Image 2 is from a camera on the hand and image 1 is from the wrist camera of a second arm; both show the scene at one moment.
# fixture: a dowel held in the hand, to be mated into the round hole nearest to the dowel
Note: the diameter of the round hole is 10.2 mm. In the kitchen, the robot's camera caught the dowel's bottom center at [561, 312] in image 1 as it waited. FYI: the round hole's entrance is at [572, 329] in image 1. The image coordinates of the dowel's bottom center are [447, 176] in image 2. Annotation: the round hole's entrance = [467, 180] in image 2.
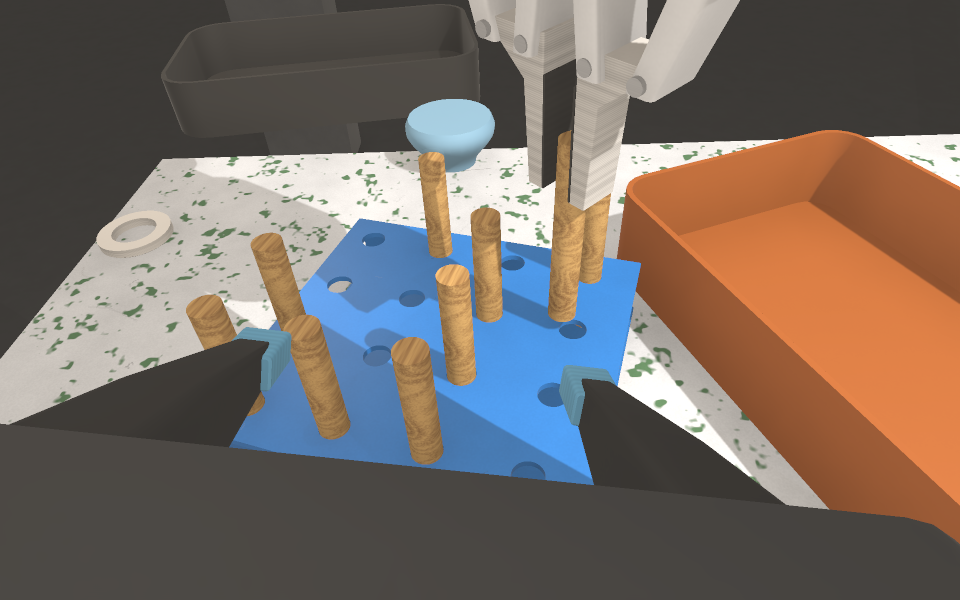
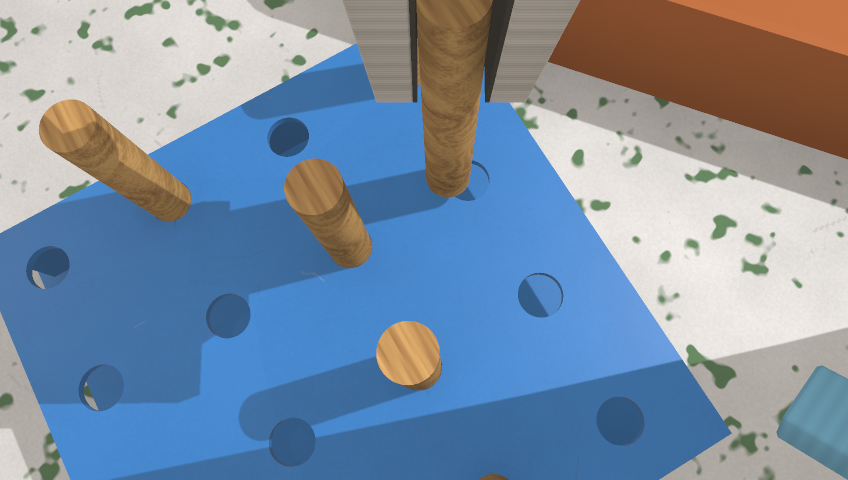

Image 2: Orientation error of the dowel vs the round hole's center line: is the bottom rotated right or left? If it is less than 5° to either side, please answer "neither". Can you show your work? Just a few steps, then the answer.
Bottom at [447, 176]
50 mm back along its center line: [451, 66]
If it were straight, that would be at [449, 68]
The difference has a component of 2.4 px right
At about 6.49 px/mm, that's 2.4 / 6.49 = 0.4 mm
Its upper end leans asin(0.4 / 50) = 0° that way
=> neither

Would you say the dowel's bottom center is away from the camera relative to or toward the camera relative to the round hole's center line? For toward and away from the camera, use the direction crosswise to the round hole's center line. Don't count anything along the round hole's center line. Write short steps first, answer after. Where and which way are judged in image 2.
Image 2: bottom at [447, 176], round hole at [467, 180]
Image 1: bottom at [561, 312], round hole at [572, 329]
Let g be the gap along the axis, d the offset away from image 2's camera, and s the offset to the right in image 2
s ≈ -4.7 mm
In image 2 it looks 0.4 mm out along the axis: 0.33 g + 0.94 d + 0.04 s = 0.4
In image 1 it looks 5.6 mm out along the axis: 0.72 g + 0.52 d - 0.47 s = 5.6
Solving: g = 5.7 mm, d = -1.4 mm
=> Toward
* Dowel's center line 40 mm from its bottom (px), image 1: [569, 220]
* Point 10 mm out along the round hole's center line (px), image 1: [574, 308]
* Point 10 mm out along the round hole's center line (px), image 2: [469, 165]
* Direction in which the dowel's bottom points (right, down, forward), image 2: [0.02, 0.25, 0.97]
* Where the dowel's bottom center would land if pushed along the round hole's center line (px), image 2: [447, 184]
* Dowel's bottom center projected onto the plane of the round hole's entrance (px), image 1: [560, 324]

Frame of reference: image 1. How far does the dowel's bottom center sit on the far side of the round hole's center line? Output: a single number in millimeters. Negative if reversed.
2.2
